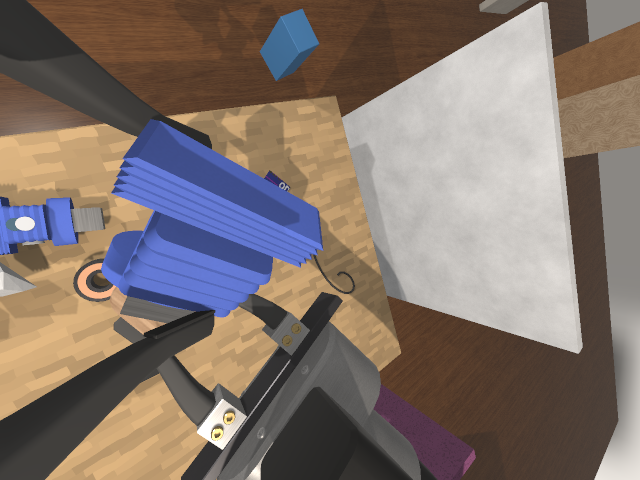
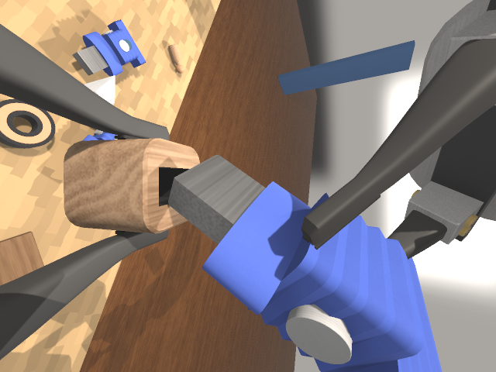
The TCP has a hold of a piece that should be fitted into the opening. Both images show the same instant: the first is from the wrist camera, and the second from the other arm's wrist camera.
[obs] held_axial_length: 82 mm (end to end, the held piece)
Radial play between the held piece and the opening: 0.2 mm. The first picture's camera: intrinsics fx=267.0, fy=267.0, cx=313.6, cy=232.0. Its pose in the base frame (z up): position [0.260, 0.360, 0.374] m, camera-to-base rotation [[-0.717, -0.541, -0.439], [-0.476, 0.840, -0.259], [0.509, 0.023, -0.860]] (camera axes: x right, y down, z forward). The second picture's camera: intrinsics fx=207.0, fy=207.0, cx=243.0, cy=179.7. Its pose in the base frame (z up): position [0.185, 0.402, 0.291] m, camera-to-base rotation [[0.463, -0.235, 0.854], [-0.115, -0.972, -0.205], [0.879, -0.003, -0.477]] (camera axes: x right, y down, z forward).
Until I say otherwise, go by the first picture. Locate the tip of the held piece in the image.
(155, 307)
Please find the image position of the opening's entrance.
(163, 300)
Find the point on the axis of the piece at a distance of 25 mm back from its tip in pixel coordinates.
(175, 282)
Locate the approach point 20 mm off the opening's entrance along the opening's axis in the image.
(154, 303)
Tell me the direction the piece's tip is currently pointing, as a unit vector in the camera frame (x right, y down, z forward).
[-0.63, 0.54, 0.55]
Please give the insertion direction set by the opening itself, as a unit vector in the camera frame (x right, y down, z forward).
[-0.34, 0.19, 0.92]
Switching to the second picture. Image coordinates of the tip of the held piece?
(193, 176)
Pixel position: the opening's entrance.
(179, 184)
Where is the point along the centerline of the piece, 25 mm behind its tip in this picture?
(249, 218)
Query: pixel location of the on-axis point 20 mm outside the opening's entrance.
(231, 186)
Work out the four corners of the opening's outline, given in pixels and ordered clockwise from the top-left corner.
(159, 166), (194, 169), (193, 198), (159, 206)
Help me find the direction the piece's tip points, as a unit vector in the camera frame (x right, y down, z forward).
[-0.80, -0.57, 0.18]
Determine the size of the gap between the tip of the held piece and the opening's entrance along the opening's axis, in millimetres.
5.9
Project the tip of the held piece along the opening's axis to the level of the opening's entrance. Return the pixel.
(178, 176)
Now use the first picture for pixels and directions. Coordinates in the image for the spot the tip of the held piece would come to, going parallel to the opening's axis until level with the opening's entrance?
(158, 306)
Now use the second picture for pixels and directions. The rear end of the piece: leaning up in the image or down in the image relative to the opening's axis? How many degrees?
34° down
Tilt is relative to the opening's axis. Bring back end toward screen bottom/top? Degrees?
Toward screen top, 34°
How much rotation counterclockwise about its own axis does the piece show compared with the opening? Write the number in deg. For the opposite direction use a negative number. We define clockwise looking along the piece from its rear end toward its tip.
28
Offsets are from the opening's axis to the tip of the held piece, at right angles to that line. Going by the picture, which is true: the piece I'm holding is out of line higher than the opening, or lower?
higher
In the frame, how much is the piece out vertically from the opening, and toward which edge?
3.1 mm, toward the top edge
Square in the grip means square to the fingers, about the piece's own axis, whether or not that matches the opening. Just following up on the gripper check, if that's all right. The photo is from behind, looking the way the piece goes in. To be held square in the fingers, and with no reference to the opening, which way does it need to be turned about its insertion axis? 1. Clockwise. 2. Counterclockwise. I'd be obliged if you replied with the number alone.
2
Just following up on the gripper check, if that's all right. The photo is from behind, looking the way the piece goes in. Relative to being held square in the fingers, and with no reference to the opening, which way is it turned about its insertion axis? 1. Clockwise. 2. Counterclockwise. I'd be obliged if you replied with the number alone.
1
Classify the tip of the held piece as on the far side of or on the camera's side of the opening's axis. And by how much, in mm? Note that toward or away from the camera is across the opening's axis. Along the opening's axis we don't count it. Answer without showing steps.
0.3 mm to the camera's side
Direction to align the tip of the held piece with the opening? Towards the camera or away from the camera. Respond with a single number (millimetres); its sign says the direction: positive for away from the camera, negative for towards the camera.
0.3
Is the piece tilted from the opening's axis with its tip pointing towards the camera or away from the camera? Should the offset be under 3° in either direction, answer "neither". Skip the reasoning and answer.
neither
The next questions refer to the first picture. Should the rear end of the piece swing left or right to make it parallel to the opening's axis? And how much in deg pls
22° left
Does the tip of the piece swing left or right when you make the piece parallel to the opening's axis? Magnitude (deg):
22° right
